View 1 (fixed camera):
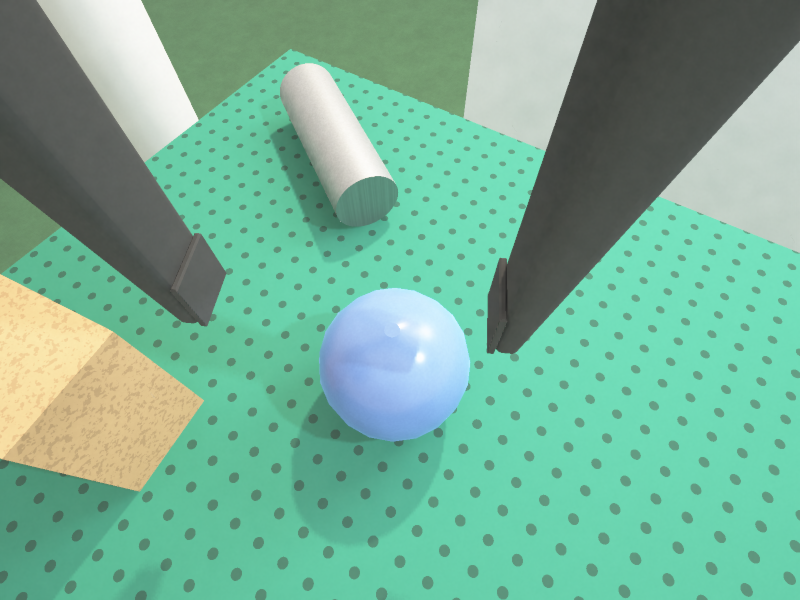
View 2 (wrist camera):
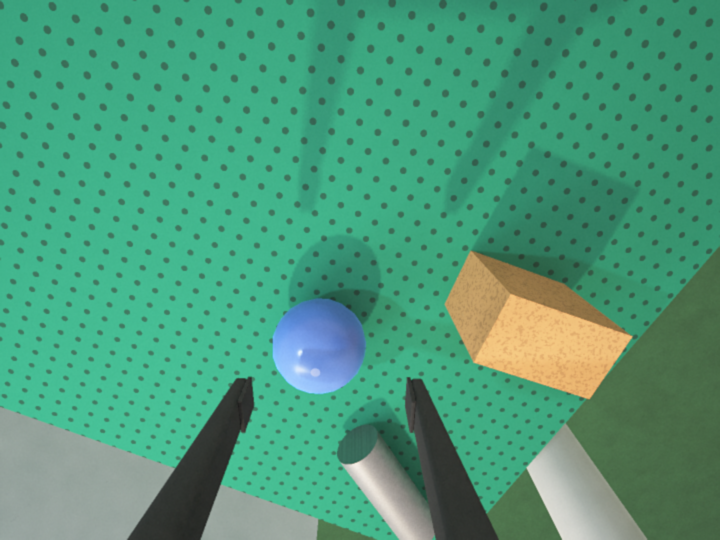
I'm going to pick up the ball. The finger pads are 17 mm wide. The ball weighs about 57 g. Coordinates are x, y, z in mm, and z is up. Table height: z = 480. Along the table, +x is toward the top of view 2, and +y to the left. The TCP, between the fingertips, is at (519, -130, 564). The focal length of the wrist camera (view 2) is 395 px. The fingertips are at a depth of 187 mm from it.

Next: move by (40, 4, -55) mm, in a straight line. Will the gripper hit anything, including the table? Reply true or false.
false
